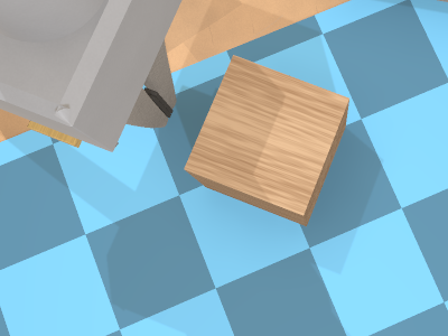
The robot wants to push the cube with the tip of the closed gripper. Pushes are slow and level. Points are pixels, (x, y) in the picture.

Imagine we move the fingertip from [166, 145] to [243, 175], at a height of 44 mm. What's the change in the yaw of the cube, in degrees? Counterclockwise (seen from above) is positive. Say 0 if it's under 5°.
17

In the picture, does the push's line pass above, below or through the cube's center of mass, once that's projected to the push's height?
Below it

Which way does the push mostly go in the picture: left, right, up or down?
right
